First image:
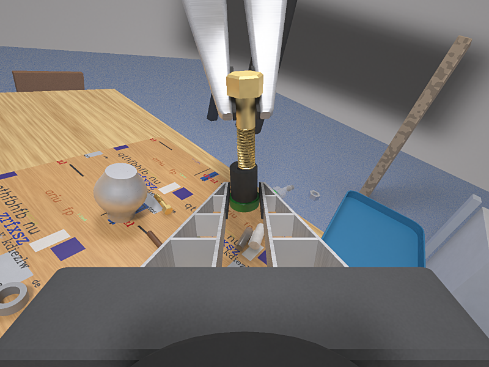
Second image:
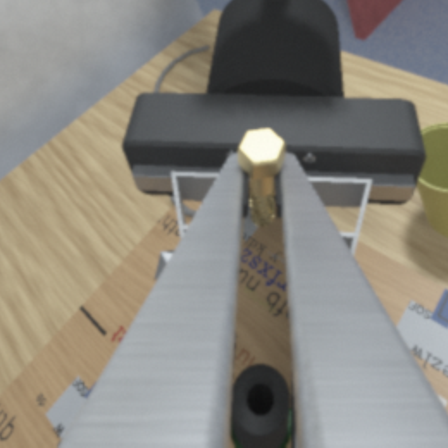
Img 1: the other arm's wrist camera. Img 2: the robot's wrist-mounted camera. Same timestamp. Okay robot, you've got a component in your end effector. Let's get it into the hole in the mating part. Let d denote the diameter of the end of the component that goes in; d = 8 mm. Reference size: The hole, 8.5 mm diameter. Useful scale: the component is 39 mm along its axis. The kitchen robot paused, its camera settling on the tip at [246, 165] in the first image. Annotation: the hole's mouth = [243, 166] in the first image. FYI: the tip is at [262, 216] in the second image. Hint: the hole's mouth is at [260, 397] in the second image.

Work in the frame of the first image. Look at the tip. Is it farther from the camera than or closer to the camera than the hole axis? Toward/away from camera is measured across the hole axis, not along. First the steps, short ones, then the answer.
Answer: The first image: tip at [246, 165], hole at [243, 166]
The second image: tip at [262, 216], hole at [260, 397]
Let g be the gap along the axis, d the offset away from the first image's camera, and s the offset to the right in the first image
s ≈ 1.5 mm
In the first image it looks 0.2 mm out along the axis: 0.88 g + 0.48 d = 0.2
In the second image it looks 49.8 mm out along the axis: 0.25 g - 0.97 d + 0.07 s = 49.8
Solving: g = 24.7 mm, d = -44.9 mm
Answer: Closer

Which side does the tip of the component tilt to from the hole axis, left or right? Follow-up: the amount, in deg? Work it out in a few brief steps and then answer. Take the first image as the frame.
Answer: Tip at [246, 165]
30 mm back along its center line: [245, 97]
If it were straight, that would be at [245, 97]
The difference has a component of 0.0 px left
At about 2.57 px/mm, that's 0.0 / 2.57 = 0.0 mm
Its back end leans asin(0.0 / 30) = 0° that way
Answer: 0°

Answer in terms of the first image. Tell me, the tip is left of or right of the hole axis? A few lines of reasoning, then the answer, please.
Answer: Tip at [246, 165], hole at [243, 166]
Gap along the axis ≈ 25.0 mm
Pushed straight in, it lands at [247, 209]
Its miss has a component of 2.6 px right
Scale that way ≈ 1.73 px/mm
Offset = 2.6 / 1.73 = 1.5 mm
Answer: Right
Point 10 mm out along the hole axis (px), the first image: [243, 152]
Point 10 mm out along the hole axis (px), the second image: [260, 387]
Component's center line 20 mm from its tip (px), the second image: [261, 182]
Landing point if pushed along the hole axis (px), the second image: [262, 253]

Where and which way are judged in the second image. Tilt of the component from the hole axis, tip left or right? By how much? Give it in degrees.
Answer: 0°
